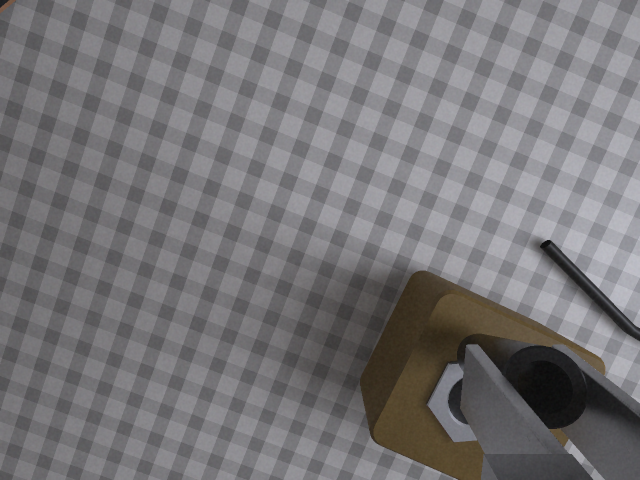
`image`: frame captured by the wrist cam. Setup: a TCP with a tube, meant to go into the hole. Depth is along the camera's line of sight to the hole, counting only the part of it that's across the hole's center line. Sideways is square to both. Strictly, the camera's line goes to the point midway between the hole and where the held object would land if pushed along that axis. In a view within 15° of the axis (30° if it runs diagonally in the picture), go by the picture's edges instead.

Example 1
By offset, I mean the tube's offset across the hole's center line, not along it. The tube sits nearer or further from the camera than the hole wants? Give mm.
Nearer, 15.0 mm.

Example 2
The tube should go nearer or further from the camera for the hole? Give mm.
Further, 15.0 mm.

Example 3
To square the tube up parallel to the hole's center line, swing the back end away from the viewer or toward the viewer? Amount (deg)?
21° away

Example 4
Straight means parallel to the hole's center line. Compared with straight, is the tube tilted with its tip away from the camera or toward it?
It's tilted with its tip away from the camera.

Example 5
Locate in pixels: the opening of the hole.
(475, 401)

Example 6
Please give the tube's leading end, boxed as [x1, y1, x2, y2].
[456, 333, 505, 381]

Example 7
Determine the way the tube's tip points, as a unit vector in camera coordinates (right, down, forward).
[0.19, 0.22, 0.96]

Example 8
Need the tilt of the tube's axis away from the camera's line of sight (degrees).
13

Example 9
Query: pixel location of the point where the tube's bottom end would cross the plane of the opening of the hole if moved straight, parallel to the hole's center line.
(475, 351)
